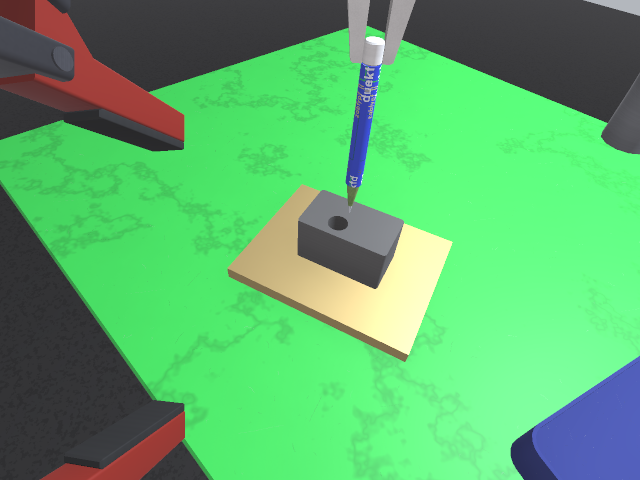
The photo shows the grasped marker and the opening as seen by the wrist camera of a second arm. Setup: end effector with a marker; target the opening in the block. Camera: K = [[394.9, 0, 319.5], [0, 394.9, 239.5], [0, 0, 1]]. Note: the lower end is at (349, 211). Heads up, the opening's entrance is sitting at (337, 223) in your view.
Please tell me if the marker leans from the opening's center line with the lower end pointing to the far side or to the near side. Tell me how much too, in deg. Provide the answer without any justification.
Near side, 3°
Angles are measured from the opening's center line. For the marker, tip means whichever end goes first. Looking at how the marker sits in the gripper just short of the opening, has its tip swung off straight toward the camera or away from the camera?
Its tip has swung 3° toward the camera.
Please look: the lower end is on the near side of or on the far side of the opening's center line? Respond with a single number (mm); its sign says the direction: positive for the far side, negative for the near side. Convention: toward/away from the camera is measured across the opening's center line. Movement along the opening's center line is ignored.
8
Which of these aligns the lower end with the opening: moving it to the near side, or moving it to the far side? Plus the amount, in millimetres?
Near side, 8 mm
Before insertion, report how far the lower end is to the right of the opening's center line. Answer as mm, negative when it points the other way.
8
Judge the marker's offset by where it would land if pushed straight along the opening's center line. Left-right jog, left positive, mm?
8 mm
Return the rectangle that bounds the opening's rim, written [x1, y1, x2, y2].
[327, 216, 348, 230]
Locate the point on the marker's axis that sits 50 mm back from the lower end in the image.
(356, 163)
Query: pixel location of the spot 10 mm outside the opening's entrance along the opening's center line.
(339, 214)
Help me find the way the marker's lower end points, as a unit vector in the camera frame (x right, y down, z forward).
[-0.06, 0.71, 0.70]
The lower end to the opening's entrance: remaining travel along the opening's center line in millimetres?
7 mm
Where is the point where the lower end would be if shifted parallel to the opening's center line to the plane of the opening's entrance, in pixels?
(348, 217)
